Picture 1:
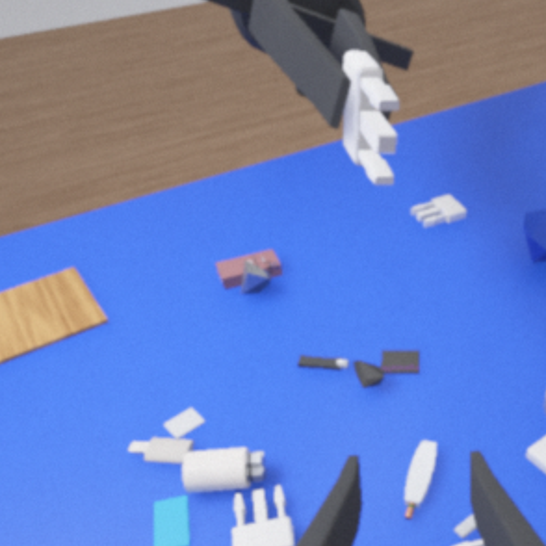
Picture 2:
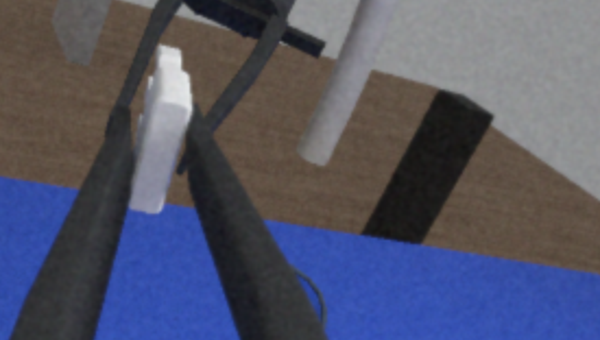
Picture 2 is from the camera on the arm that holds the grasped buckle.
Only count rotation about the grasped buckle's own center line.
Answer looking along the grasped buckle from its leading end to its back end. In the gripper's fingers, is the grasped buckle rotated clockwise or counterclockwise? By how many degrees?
16° counterclockwise

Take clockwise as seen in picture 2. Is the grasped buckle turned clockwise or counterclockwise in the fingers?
Clockwise

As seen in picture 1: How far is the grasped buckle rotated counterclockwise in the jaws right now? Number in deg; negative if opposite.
16
